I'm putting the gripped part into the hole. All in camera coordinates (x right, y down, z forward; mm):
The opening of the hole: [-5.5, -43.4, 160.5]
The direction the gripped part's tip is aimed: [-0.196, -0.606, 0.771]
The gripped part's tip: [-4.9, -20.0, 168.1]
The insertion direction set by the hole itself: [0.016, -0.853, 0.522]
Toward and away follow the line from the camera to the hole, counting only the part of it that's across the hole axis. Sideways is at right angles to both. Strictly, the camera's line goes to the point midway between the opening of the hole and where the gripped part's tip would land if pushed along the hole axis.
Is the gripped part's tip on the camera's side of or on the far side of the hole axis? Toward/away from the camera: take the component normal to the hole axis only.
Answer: Far side
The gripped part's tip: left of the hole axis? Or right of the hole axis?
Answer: Right
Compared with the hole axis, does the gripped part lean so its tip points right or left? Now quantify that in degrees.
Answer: Left, 11°
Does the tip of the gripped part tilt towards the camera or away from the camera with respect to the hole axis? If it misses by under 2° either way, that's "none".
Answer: Away
